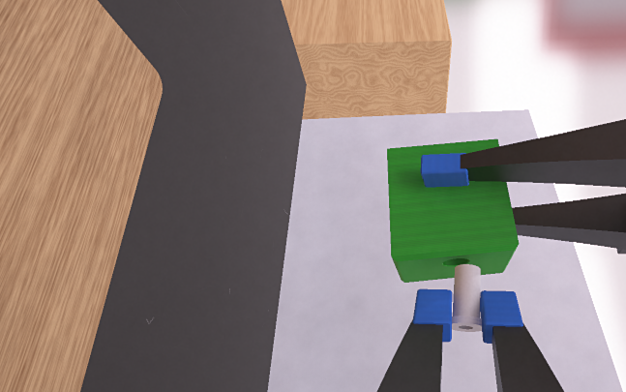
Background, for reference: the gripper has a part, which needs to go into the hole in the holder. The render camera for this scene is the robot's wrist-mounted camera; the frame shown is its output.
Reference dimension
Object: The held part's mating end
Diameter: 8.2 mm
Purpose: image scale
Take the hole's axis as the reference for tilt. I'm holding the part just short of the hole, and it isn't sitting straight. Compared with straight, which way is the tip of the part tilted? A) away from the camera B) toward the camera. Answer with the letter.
A
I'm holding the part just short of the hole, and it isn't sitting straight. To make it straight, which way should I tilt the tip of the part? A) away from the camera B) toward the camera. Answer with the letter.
B
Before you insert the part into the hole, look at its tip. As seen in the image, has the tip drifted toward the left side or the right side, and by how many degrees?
The right side, 9 degrees
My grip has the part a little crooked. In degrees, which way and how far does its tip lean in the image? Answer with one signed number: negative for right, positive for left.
-9°
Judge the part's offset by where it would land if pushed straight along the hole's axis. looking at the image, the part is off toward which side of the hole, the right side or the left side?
the right side
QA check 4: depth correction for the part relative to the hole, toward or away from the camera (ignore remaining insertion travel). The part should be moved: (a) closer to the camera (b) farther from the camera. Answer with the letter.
b
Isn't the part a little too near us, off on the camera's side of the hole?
Yes
